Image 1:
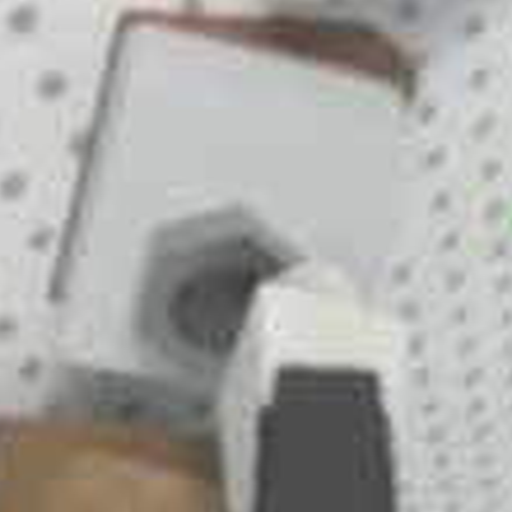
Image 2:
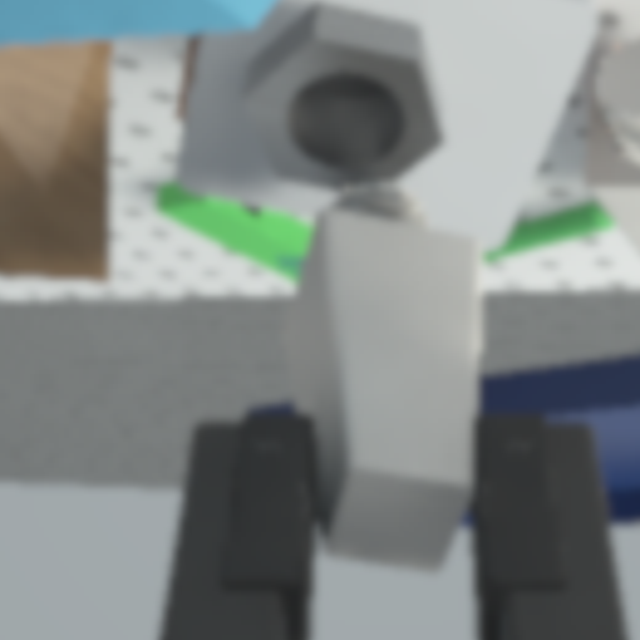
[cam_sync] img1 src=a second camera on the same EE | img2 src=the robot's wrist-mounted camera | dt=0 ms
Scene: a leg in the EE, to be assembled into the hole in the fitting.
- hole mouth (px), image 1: (221, 309)
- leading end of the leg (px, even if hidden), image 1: (314, 306)
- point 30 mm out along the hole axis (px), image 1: (238, 425)
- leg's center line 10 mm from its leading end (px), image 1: (313, 340)
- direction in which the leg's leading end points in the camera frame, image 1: [0.01, -0.57, 0.82]
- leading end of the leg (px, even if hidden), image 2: (376, 225)
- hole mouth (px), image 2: (345, 122)
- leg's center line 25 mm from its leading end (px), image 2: (383, 325)
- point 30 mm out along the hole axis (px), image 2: (340, 262)
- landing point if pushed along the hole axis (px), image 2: (376, 197)
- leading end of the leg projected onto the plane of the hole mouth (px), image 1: (309, 284)

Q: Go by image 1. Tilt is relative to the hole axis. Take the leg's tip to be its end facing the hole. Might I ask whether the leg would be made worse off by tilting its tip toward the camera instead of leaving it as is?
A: No

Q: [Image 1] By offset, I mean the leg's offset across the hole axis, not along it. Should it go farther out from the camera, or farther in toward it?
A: Farther out from the camera, 1.6 mm.
